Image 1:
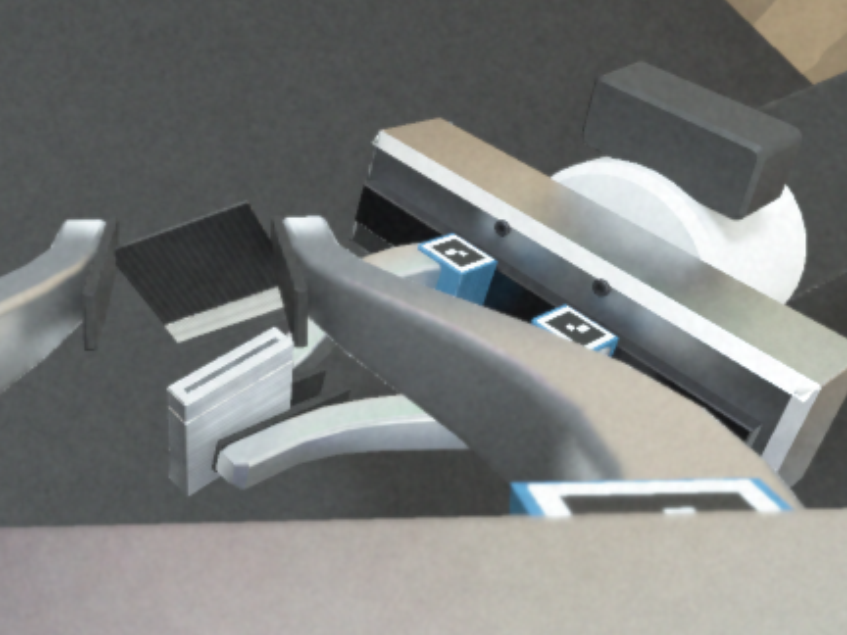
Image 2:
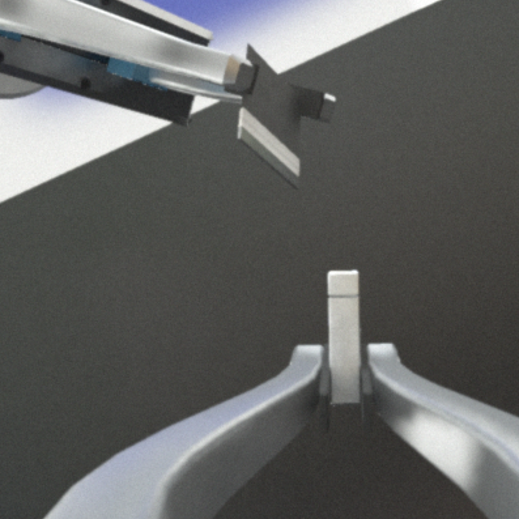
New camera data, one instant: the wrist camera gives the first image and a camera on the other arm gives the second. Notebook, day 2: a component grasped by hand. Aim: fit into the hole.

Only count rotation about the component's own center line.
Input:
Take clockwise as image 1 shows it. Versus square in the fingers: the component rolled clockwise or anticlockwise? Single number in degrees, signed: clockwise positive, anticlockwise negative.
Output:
-7
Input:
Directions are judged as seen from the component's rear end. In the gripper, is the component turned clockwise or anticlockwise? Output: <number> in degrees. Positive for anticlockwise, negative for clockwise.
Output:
7
